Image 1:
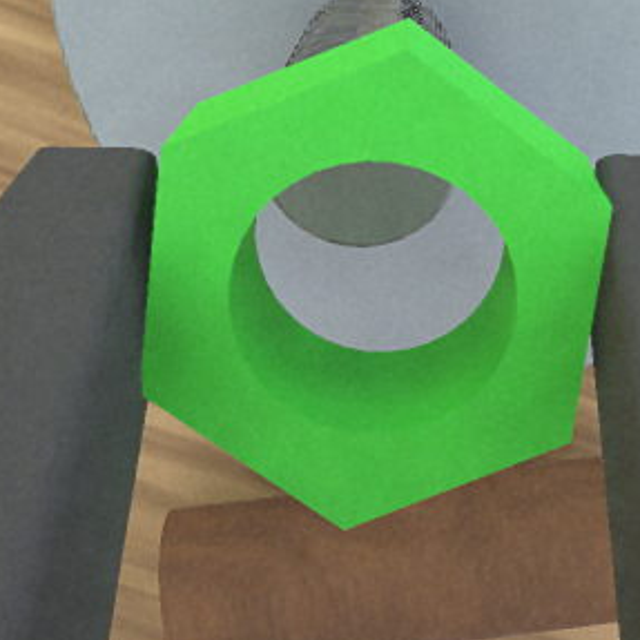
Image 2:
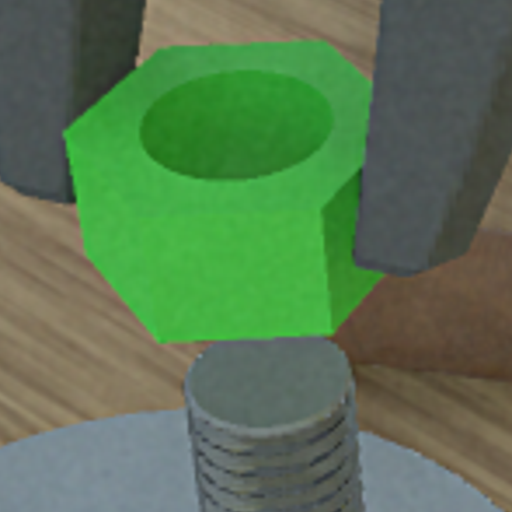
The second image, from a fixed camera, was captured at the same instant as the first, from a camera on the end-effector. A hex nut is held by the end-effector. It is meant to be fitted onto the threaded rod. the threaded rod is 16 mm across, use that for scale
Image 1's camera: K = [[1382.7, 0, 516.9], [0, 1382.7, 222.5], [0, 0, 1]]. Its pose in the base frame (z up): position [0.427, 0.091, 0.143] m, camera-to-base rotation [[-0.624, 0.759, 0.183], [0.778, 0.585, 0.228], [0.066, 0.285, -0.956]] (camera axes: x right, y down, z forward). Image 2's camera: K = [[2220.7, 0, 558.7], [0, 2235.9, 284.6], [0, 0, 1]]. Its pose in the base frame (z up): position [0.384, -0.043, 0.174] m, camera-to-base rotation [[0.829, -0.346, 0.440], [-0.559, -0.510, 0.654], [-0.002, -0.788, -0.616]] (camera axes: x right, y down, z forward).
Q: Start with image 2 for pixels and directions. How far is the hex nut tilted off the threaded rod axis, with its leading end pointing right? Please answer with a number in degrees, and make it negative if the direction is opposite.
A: 0
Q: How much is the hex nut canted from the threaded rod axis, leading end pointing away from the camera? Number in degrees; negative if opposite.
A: 1
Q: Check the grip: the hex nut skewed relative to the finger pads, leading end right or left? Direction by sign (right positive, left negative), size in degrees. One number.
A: 0
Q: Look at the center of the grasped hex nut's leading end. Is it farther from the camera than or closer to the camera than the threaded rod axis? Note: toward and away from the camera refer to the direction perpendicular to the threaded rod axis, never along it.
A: farther
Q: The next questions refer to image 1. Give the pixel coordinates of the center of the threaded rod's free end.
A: (359, 151)
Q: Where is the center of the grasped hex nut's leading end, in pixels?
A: (380, 235)
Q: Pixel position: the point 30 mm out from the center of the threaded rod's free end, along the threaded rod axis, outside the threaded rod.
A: (335, 281)
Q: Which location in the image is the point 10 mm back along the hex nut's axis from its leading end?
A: (376, 281)
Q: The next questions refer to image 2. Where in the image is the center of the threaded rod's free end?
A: (268, 375)
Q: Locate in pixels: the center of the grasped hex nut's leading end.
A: (251, 249)
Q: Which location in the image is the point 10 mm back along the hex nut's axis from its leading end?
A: (240, 158)
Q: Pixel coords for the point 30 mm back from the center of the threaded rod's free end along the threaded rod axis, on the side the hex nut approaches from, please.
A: (238, 100)
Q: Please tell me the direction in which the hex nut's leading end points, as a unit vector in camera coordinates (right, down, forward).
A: [0.01, 0.78, 0.63]
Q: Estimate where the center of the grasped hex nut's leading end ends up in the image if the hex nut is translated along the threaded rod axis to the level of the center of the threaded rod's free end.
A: (262, 351)
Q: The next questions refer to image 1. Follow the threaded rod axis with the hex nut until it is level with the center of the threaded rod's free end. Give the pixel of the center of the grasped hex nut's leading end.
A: (385, 189)
